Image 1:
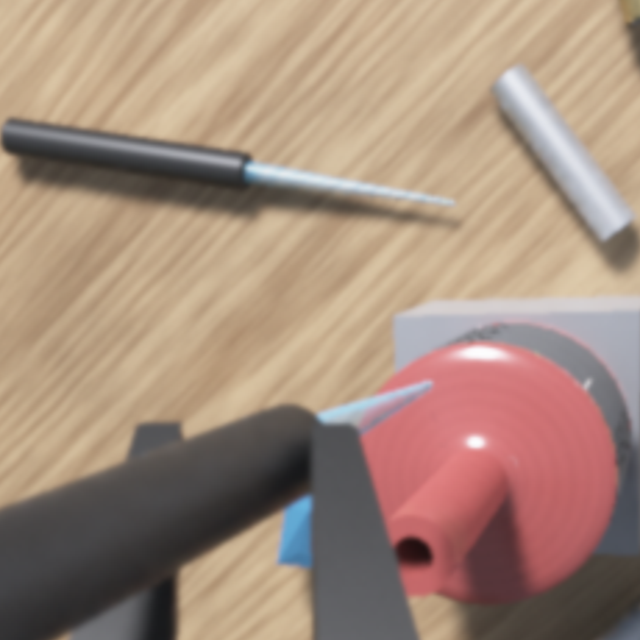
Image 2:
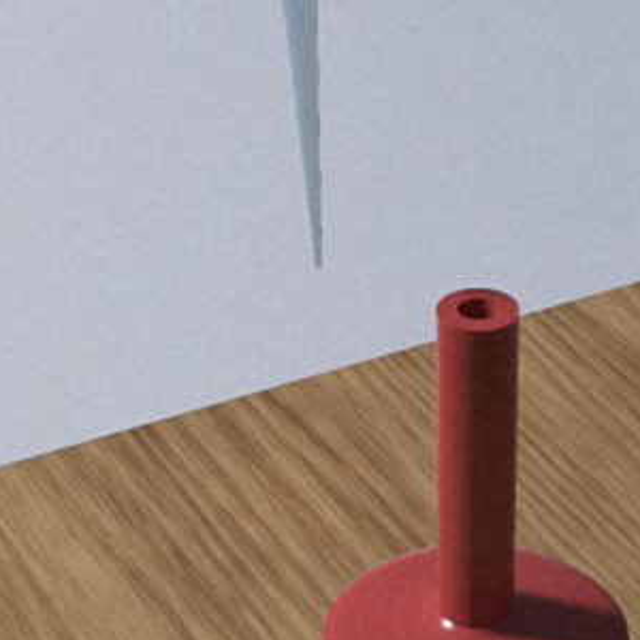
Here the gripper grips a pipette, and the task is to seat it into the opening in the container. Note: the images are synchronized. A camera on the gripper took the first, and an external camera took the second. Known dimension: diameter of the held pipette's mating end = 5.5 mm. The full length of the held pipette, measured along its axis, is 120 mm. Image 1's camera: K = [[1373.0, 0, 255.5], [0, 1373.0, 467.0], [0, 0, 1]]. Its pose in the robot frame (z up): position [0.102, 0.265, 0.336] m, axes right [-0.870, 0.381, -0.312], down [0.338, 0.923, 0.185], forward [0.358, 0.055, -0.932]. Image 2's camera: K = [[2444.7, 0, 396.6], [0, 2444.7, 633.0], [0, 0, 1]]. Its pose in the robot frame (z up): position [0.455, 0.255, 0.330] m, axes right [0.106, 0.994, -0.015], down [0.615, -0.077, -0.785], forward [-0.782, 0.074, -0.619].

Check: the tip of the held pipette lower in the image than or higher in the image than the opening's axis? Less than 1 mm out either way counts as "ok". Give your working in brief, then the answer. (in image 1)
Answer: Tip at (429, 385), opening at (412, 556)
Gap along the axis ≈ 1.9 mm
Pushed straight in, it lands at (431, 384)
Its miss has a component of 173.4 px up in the image
Scale that way ≈ 7.05 px/mm
Offset = 173.4 / 7.05 = 24.6 mm
So: Higher
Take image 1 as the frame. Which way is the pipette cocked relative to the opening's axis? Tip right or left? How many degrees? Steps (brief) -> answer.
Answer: Tip at (429, 385)
50 mm back along its center line: (300, 446)
If it were straight, that would be at (333, 449)
The difference has a component of 33.9 px left
At about 9.43 px/mm, that's 33.9 / 9.43 = 3.6 mm
Its back end leans asin(3.6 / 50) = 4° that way, so its tip points right
So: 4 degrees right
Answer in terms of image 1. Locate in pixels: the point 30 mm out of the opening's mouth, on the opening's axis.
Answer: (361, 617)
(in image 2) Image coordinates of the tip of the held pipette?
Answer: (318, 266)
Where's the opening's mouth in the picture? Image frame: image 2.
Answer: (477, 309)
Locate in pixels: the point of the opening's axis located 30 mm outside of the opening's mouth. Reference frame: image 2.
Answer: (479, 115)
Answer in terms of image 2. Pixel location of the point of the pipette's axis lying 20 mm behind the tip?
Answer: (310, 145)
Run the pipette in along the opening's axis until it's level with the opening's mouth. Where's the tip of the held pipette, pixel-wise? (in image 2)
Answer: (319, 277)
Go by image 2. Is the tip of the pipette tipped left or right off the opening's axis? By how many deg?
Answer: 1 degree right
